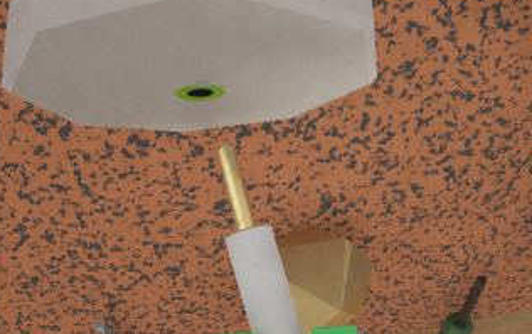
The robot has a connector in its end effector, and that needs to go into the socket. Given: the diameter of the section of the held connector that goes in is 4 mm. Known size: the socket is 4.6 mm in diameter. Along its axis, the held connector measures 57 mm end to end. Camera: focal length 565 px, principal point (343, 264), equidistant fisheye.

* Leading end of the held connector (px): (224, 147)
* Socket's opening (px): (200, 92)
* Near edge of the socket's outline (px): (199, 88)
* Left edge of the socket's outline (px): (186, 93)
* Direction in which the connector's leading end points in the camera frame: [-0.28, -0.96, 0.01]
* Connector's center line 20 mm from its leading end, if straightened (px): (230, 245)
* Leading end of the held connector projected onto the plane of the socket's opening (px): (223, 123)
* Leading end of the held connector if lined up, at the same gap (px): (200, 120)
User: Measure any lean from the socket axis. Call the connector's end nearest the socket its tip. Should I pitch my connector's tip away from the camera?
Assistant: No.
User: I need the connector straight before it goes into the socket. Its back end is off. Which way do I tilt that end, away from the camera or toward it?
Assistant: Away from the camera.
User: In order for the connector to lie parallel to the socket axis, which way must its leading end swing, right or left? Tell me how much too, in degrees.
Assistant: 12 degrees right
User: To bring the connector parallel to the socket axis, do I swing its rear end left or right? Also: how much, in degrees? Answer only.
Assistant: 12 degrees left
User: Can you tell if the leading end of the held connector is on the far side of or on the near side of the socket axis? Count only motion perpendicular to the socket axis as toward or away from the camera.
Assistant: Far side
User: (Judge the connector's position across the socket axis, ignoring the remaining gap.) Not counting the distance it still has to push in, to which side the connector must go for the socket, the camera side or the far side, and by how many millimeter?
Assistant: To the camera side, 19.8 mm.
